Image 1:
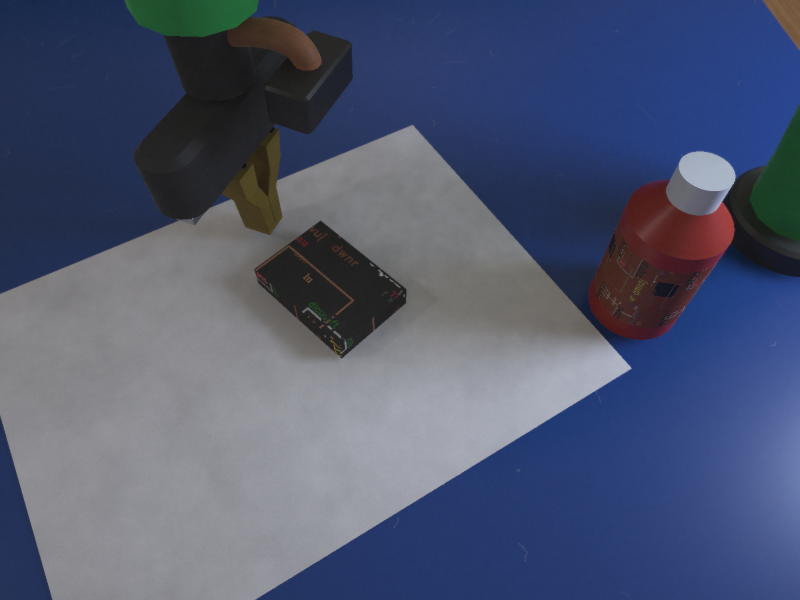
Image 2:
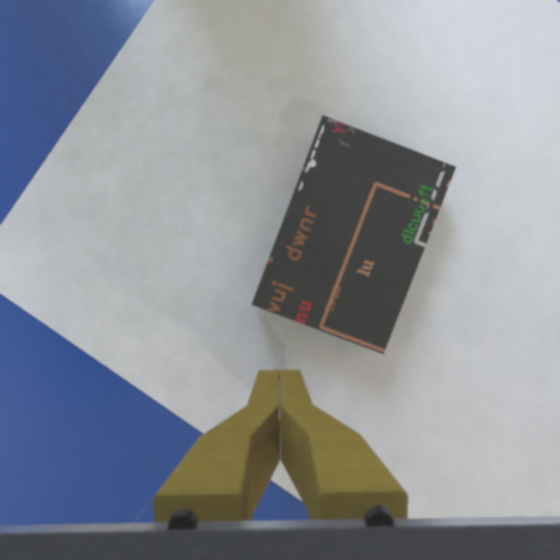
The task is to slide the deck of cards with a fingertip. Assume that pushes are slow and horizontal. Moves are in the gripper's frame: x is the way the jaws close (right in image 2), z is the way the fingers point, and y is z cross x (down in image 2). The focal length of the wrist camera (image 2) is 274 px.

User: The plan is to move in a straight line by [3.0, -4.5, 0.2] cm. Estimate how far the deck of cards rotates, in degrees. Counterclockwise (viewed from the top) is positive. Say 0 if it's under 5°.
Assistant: 16

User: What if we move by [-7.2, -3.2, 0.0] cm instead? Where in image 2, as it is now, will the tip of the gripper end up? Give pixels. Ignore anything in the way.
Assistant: [111, 322]
